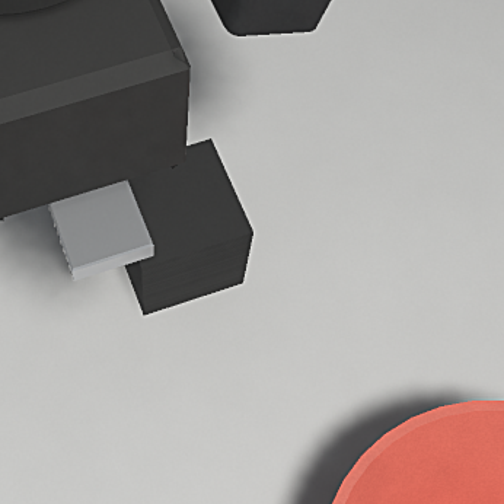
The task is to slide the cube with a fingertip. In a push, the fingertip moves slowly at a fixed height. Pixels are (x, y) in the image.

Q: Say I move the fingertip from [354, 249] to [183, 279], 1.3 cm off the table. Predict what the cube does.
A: It slides, and turns clockwise by about 30° (seen from above).

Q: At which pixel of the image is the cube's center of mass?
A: [176, 229]
